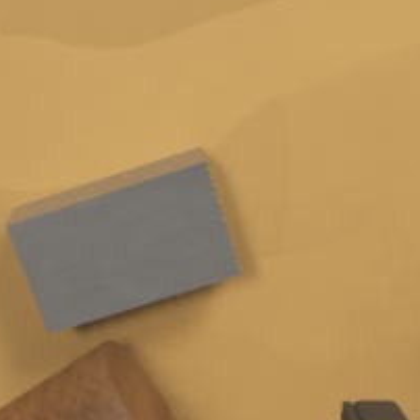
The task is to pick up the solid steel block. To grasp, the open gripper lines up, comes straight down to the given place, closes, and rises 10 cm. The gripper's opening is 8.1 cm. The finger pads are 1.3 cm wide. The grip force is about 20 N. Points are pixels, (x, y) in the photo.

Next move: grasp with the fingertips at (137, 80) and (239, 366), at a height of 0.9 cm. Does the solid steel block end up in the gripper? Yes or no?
Yes
